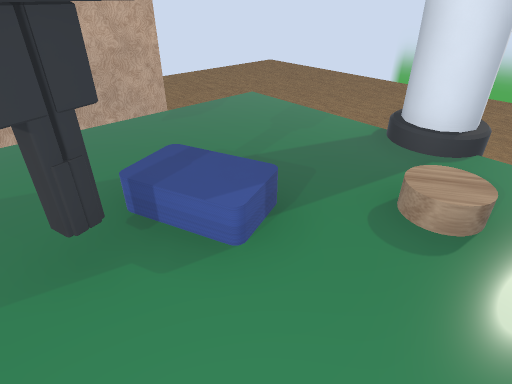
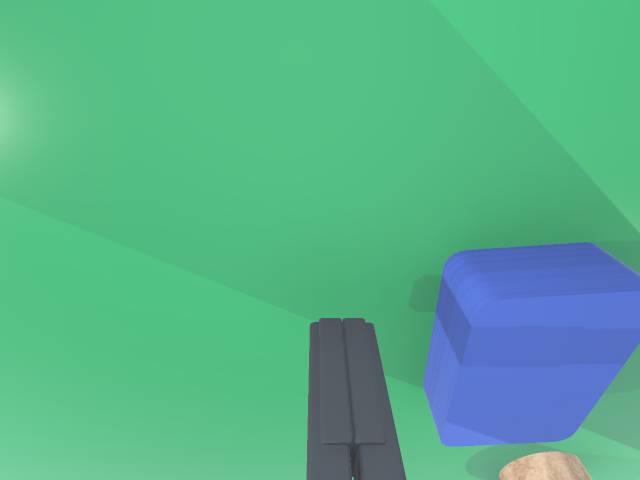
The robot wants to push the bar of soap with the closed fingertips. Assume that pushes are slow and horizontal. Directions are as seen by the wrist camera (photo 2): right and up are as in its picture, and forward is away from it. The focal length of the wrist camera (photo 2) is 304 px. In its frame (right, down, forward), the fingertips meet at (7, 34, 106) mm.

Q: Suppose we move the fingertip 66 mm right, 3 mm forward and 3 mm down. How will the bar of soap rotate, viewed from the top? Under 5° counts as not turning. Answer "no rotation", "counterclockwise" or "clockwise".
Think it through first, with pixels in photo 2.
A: The push goes from (340, 336) to (524, 342).
In photo 2, it goes mostly right.
The center of mass is at (513, 355). Projected to the push's height, it's at (525, 373).
The push's line passes above the center of mass.
Pushing right, above the center of mass, turns it clockwise.
Answer: clockwise
